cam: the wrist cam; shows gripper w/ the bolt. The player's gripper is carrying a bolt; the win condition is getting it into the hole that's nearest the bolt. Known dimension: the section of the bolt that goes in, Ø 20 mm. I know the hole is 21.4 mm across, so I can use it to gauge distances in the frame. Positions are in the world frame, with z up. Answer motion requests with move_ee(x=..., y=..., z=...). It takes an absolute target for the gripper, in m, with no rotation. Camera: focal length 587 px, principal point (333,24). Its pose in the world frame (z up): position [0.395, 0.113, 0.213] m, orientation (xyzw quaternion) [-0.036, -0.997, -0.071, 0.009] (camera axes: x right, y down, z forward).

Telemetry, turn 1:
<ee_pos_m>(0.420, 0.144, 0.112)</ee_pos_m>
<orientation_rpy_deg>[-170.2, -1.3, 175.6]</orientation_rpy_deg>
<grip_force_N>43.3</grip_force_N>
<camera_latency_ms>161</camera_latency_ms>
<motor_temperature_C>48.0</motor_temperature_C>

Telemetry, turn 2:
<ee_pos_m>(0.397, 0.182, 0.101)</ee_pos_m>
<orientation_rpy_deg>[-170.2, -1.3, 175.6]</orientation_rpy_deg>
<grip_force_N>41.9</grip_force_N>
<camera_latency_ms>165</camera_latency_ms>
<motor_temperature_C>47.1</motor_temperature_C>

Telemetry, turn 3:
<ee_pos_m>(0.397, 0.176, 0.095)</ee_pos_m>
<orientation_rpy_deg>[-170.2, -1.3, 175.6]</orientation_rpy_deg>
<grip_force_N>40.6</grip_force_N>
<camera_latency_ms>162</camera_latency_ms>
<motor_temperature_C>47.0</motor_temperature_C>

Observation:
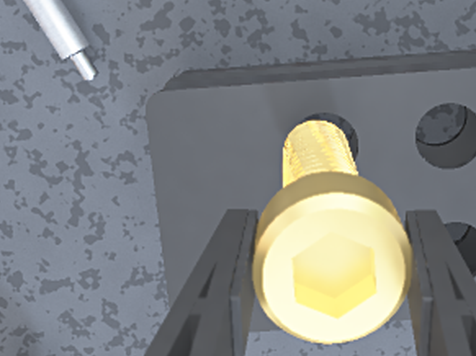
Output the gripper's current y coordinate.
0.176 m

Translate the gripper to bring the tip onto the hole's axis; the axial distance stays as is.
move_ee(x=0.394, y=0.176, z=0.095)
